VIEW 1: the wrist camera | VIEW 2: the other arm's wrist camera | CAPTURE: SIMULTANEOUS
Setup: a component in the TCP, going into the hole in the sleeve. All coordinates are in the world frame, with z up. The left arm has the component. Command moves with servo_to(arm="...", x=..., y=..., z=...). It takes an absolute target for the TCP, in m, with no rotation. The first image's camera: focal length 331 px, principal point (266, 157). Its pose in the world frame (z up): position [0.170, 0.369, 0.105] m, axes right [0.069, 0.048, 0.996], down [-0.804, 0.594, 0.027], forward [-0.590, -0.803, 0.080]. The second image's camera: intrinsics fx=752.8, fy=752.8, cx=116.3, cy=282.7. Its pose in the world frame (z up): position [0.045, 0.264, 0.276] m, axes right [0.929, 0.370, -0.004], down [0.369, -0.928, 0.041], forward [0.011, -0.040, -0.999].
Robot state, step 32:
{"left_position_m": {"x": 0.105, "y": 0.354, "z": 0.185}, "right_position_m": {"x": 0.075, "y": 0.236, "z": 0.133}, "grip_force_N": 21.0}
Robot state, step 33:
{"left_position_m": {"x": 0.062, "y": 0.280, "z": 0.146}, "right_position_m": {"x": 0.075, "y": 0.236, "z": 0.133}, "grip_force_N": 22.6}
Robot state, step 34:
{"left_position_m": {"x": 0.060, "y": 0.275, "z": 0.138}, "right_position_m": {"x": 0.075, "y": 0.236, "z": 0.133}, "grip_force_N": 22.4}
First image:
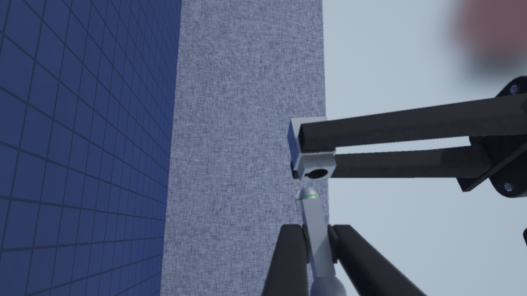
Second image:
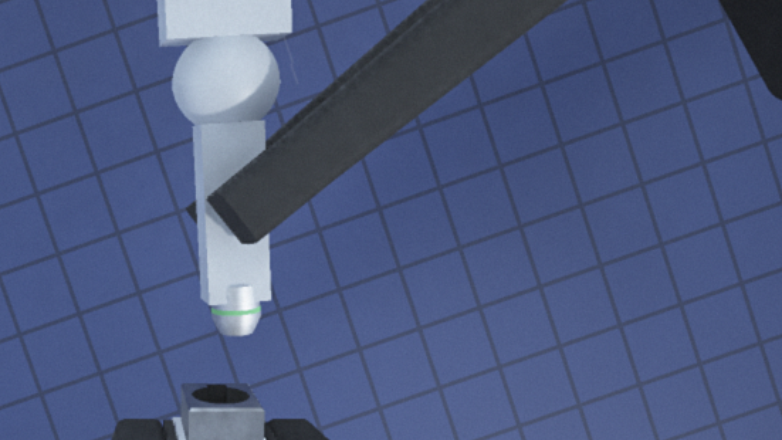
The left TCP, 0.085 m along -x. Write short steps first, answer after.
Now at {"x": 0.060, "y": 0.275, "z": 0.138}
Move by {"x": -0.085, "y": 0.000, "z": 0.000}
x: 0.060 - 0.085 = -0.025
y: 0.275 + 0.000 = 0.275
z: 0.138 + 0.000 = 0.138
Answer: servo_to(arm="left", x=-0.025, y=0.275, z=0.138)
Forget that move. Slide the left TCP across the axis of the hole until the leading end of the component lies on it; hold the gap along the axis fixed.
servo_to(arm="left", x=0.057, y=0.273, z=0.146)
